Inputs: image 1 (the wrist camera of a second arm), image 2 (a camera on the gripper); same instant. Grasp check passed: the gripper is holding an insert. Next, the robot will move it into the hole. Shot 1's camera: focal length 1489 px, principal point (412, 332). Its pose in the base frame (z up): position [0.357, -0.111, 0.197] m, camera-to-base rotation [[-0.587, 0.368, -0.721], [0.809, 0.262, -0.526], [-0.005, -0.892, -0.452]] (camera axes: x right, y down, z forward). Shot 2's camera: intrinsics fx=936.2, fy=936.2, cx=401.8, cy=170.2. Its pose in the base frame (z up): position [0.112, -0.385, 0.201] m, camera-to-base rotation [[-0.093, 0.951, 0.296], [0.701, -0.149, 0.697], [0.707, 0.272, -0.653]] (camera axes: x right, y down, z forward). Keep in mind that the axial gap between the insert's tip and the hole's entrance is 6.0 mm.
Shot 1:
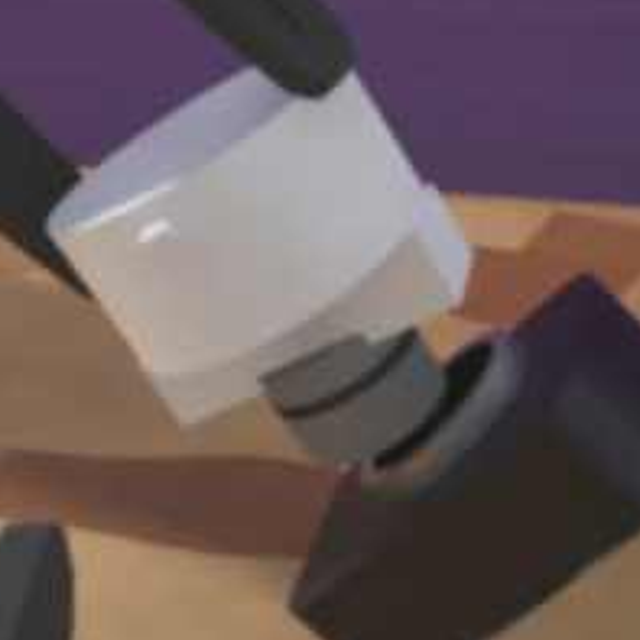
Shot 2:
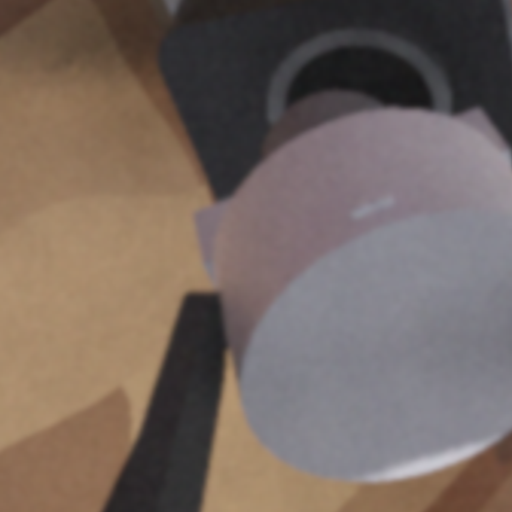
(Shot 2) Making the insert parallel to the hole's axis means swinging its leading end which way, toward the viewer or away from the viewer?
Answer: Toward
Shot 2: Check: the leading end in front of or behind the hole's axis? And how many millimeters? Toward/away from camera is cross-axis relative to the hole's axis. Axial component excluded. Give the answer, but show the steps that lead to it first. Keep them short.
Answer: Shot 2: leading end at (329, 149), hole at (359, 111)
Shot 1: leading end at (378, 416), hole at (432, 404)
Let g be the gap along the axis, d the offset away from shot 2's camera, and s the offset to the right in shot 2
s ≈ -5.6 mm
In shot 2 it looks 8.4 mm out along the axis: 0.54 g + 0.84 d + 0.02 s = 8.4
In shot 1 it looks 5.8 mm out along the axis: 0.97 g - 0.16 d - 0.17 s = 5.8
Solving: g = 6.0 mm, d = 6.3 mm
Answer: Behind, 6.3 mm
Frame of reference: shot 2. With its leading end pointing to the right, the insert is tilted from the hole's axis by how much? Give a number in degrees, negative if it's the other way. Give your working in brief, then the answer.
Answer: Leading end at (329, 149)
50 mm back along its center line: (398, 305)
If it were straight, that would be at (311, 317)
The difference has a component of 86.0 px to the right
At about 5.91 px/mm, that's 86.0 / 5.91 = 14.6 mm
Its tail end leans asin(14.6 / 50) = 17° that way, so its leading end points to the left
Answer: -17
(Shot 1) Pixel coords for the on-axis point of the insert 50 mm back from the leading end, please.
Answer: (231, 195)
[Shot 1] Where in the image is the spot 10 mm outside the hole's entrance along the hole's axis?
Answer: (393, 369)
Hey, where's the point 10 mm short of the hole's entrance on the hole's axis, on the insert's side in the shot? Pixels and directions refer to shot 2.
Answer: (357, 137)
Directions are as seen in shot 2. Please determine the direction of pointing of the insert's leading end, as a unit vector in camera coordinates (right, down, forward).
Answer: [-0.29, -0.55, 0.78]
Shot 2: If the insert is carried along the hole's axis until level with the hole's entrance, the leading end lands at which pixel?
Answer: (331, 133)
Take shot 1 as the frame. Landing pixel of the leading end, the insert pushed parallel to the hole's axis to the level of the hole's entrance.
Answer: (401, 437)
